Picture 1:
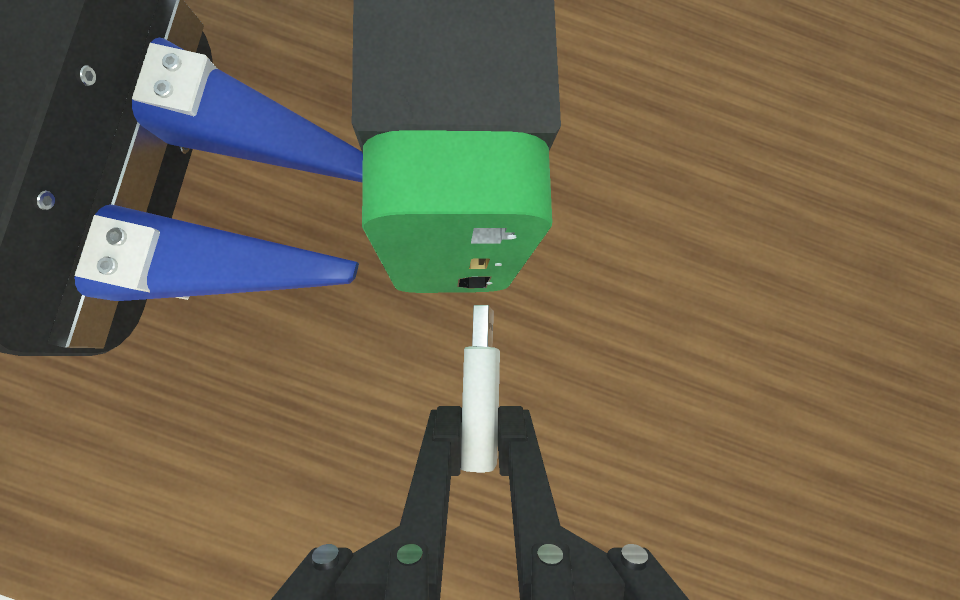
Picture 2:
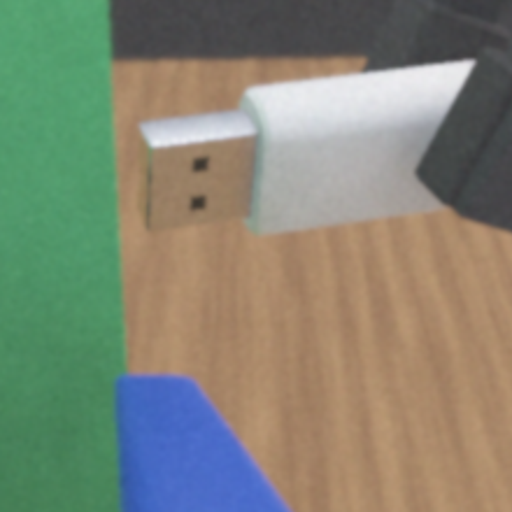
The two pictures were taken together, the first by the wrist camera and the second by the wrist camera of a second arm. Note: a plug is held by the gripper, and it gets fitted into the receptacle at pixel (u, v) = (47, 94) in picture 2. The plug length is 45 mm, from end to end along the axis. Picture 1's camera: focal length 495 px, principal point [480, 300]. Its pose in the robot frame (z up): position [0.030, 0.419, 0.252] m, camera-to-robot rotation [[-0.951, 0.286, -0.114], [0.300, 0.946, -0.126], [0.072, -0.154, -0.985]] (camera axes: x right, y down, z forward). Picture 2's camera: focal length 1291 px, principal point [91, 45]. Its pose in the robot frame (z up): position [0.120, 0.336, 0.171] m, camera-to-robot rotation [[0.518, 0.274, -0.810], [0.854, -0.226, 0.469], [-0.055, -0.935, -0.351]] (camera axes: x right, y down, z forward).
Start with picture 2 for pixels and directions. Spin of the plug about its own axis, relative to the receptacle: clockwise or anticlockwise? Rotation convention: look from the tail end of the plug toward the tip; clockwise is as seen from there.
anticlockwise
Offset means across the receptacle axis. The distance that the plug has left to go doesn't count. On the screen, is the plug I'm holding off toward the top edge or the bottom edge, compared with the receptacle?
bottom
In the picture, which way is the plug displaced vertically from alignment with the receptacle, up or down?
Down
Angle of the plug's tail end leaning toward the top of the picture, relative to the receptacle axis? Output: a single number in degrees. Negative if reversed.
-2
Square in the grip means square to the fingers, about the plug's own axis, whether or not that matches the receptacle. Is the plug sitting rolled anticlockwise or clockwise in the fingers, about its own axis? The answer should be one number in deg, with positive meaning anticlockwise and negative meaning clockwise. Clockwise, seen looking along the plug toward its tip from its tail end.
8
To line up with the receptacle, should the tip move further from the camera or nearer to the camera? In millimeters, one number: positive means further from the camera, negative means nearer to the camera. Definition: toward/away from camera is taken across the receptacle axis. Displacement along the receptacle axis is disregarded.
-7
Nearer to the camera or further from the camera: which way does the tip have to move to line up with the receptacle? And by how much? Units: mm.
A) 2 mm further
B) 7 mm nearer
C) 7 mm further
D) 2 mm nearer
B
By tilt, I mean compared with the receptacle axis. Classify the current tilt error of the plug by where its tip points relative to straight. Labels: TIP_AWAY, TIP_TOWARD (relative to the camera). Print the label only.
TIP_AWAY
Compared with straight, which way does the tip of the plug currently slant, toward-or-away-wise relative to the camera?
Away from the camera
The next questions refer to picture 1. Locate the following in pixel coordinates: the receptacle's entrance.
[479, 264]
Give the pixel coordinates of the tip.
[483, 307]
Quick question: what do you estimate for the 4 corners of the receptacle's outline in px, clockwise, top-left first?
[471, 258], [490, 258], [486, 268], [469, 269]
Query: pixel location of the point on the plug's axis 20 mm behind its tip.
[481, 375]
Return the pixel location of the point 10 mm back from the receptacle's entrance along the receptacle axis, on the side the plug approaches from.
[480, 300]
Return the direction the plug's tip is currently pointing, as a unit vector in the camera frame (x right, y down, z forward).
[0.03, -0.99, 0.14]
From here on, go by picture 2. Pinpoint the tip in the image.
[143, 178]
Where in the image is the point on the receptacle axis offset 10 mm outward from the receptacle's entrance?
[140, 79]
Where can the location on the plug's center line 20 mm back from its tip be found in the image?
[317, 154]
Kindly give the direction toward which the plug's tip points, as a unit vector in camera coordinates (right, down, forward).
[-0.98, 0.11, -0.18]
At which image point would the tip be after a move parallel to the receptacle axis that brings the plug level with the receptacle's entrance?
[50, 194]
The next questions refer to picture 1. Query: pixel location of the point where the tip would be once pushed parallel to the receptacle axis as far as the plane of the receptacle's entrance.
[482, 273]
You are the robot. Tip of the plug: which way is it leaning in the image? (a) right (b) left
a
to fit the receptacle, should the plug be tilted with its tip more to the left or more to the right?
left
